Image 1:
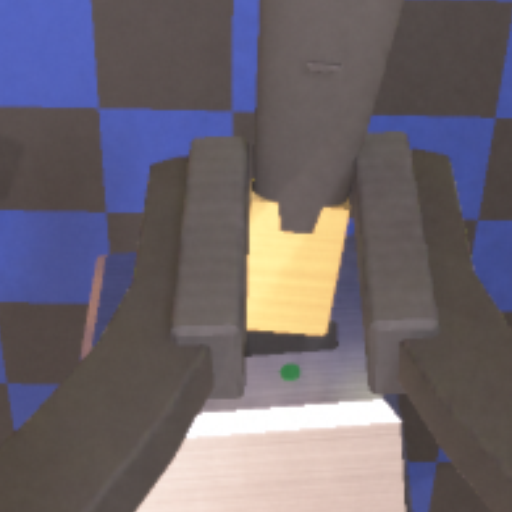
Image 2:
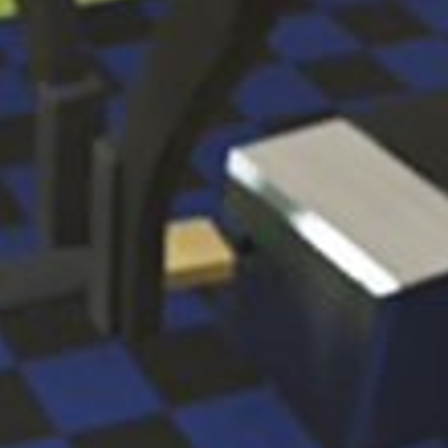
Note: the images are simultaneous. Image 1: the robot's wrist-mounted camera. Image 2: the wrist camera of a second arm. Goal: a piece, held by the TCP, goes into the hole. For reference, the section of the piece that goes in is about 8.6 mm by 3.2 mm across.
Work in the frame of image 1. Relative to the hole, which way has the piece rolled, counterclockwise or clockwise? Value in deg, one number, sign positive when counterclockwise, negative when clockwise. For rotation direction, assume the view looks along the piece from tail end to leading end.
0

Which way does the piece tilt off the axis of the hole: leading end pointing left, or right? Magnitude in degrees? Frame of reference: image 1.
12 deg left

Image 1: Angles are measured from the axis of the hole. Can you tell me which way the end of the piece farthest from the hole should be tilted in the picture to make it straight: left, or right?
Left

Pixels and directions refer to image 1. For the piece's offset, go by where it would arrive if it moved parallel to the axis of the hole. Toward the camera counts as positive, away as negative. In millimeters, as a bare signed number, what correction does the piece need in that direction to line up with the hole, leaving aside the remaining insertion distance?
-5.0

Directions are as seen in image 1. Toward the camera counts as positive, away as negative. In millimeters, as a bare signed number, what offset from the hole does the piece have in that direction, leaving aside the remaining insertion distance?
5.0

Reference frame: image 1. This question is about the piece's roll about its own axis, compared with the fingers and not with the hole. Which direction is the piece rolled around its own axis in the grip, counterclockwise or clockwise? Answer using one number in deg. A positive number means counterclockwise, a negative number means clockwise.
0

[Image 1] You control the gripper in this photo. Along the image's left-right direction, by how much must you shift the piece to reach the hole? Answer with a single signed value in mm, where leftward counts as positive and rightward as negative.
-0.7 mm

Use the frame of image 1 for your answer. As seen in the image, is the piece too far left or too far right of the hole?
Too far left
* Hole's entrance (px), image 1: x=289, y=338
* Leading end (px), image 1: x=280, y=321
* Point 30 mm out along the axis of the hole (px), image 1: x=256, y=89
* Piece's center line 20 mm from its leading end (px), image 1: x=308, y=146
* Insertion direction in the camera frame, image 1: [0.09, 0.78, 0.62]
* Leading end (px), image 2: x=219, y=248
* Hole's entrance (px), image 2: x=261, y=264
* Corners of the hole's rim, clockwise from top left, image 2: x=240, y=230, x=287, y=271, x=282, y=298, x=236, y=257
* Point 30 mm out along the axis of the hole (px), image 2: x=57, y=330
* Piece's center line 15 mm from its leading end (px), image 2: x=103, y=268
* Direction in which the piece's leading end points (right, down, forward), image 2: [0.97, -0.16, 0.17]
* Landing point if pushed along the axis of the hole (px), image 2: x=267, y=232
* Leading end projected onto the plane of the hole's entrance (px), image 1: x=287, y=374

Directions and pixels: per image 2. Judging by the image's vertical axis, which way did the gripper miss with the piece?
Up

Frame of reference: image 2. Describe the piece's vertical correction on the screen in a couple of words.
Move it down

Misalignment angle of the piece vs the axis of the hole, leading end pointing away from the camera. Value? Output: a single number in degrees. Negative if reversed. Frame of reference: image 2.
-10

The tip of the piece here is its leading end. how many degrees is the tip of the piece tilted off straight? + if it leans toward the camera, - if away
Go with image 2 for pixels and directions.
+10°
